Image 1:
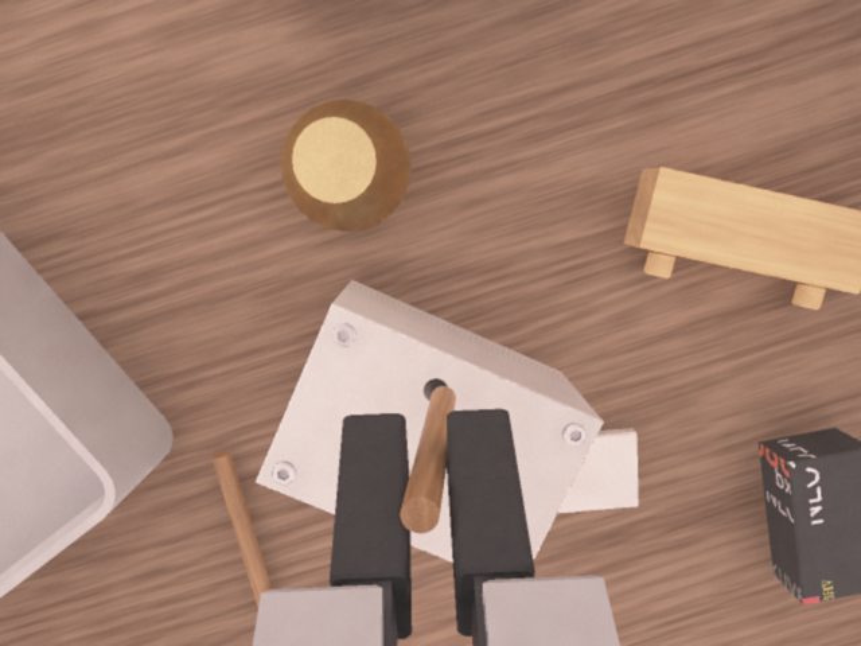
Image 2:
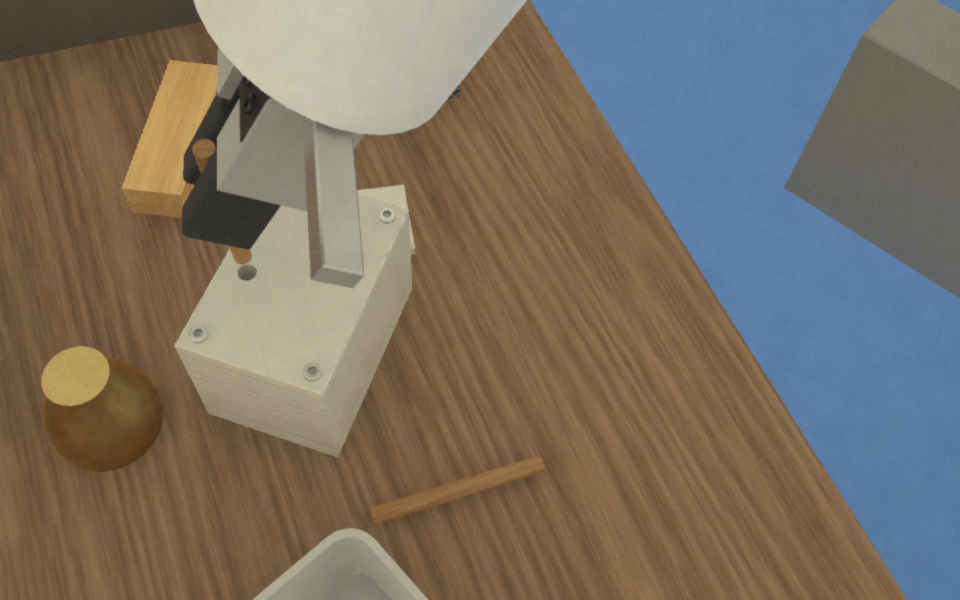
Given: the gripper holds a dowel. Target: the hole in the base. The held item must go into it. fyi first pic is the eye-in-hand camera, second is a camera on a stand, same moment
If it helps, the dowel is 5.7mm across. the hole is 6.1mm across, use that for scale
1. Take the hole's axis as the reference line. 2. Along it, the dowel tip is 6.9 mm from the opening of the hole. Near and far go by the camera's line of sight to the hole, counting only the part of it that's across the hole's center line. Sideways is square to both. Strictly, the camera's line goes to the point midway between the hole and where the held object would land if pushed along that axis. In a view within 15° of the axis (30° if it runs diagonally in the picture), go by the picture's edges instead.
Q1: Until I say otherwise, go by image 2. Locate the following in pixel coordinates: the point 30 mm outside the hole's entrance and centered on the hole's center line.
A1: (229, 217)
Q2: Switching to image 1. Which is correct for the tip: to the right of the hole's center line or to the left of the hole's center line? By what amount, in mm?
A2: 1.6 mm right
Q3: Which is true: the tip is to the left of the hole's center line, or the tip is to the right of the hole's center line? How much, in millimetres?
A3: 1.6 mm right
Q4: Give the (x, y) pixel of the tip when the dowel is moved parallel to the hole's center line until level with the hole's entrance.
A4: (442, 389)
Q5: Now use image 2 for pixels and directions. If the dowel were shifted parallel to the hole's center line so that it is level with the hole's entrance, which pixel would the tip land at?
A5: (246, 268)
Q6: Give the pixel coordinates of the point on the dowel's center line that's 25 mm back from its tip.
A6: (228, 216)
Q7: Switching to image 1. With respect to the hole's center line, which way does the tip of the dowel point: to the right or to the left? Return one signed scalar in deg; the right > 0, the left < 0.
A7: 5
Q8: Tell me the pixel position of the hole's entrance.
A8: (436, 390)
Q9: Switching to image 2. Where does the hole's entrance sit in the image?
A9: (247, 272)
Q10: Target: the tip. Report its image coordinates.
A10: (242, 256)
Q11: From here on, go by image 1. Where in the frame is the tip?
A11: (443, 398)
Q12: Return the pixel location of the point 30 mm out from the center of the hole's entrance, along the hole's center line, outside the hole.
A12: (440, 431)
